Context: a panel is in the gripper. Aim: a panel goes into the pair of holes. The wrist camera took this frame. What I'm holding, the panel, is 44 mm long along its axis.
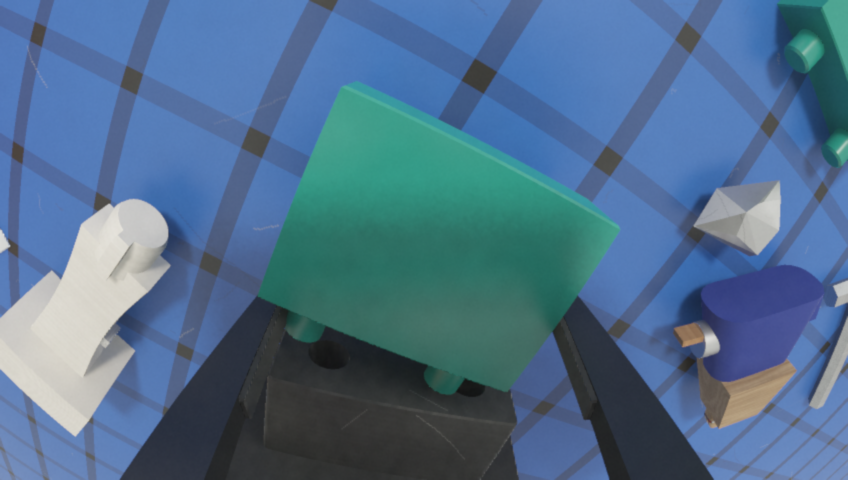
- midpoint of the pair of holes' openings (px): (399, 369)
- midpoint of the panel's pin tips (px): (372, 358)
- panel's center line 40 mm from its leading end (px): (476, 170)
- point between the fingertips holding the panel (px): (418, 301)
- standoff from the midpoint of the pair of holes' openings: 3.7 mm
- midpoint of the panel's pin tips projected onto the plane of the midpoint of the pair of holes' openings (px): (368, 372)
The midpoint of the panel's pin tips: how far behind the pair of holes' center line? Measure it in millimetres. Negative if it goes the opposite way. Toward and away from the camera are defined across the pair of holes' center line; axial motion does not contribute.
-3.5
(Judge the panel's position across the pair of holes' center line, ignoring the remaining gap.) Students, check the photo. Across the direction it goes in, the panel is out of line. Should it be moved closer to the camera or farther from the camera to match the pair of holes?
Farther
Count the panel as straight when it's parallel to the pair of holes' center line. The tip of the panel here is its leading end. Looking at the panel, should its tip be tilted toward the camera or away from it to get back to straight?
away
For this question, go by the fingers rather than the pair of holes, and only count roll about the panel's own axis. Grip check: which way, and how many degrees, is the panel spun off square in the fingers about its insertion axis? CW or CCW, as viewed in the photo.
CCW 2°
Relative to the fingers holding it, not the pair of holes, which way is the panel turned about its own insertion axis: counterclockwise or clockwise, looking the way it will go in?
Counterclockwise
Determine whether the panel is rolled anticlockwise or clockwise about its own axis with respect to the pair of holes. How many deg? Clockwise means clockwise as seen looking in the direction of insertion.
0°
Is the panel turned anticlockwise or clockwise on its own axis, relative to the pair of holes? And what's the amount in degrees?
0°
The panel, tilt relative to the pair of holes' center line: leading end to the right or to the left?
left
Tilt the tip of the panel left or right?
Right
